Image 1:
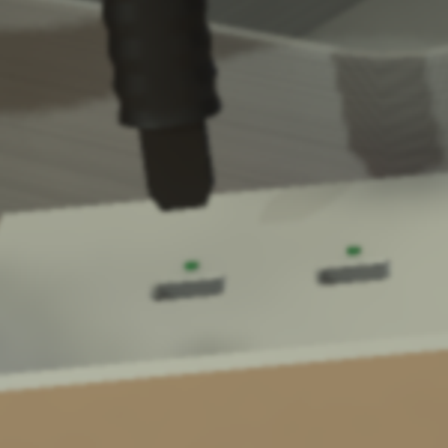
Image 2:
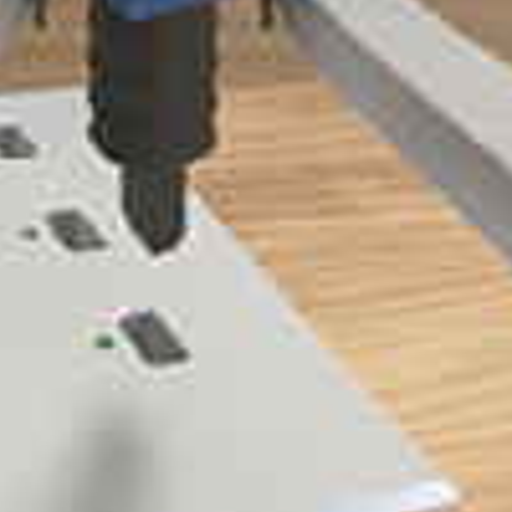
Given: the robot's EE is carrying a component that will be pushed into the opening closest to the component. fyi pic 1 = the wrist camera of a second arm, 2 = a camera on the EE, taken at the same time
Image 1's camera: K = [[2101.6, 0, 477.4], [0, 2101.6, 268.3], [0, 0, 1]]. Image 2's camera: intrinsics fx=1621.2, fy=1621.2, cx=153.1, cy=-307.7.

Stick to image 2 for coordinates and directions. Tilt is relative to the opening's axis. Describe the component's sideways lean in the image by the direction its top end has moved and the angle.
Left, 6.9°
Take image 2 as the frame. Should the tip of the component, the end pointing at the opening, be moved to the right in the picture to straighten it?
No
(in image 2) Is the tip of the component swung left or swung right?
It's swung right.
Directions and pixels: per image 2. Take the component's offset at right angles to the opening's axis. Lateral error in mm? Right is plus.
-1.5 mm
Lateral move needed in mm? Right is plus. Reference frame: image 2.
1.5 mm
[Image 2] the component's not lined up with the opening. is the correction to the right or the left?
to the right
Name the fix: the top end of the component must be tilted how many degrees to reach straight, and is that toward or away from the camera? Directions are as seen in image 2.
4.4 degrees away from the camera
